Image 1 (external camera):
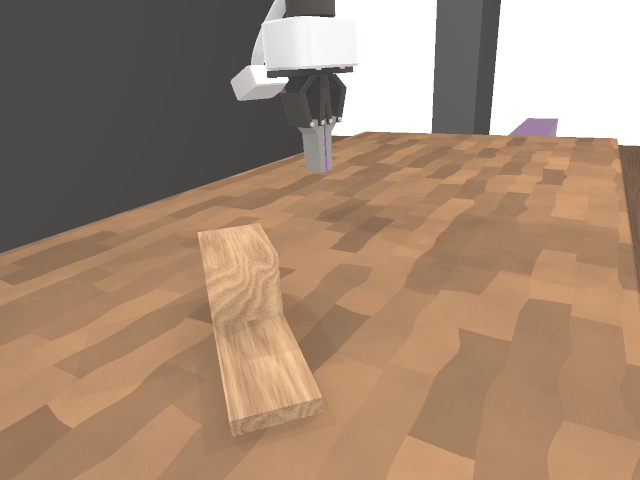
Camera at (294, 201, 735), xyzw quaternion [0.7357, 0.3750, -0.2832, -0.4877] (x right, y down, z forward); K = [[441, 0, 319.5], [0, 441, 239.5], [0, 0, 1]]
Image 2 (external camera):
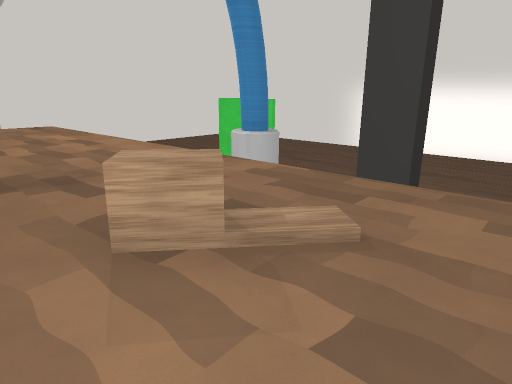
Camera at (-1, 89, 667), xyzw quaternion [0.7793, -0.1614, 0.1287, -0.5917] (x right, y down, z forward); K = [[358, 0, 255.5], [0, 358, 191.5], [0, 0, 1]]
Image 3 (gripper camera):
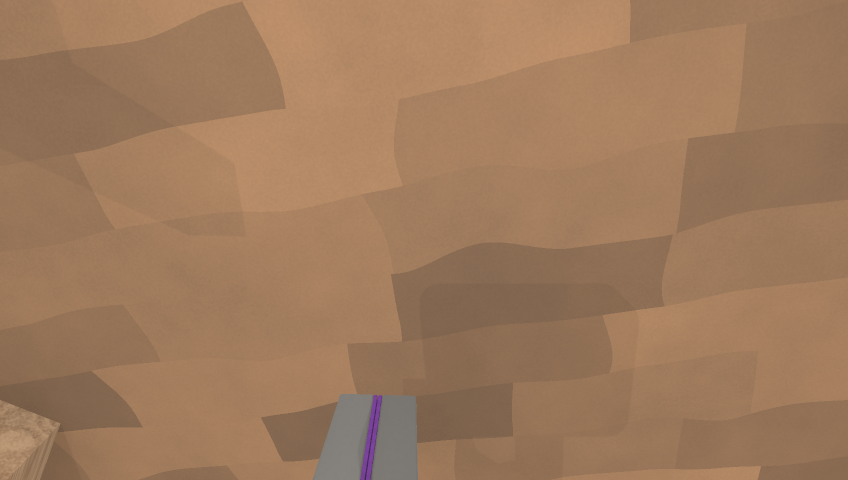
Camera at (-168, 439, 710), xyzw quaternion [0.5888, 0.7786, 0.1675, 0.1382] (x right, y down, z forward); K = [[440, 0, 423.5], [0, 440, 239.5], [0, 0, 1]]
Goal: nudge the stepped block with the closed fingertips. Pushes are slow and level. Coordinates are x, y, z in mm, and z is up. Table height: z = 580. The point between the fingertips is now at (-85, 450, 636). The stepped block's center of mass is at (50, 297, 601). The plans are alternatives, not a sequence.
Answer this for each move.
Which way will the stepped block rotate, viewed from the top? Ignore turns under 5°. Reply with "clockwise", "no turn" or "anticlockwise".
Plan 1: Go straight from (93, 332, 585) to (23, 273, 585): clockwise
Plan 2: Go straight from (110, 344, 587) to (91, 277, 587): clockwise
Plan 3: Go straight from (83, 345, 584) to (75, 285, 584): clockwise
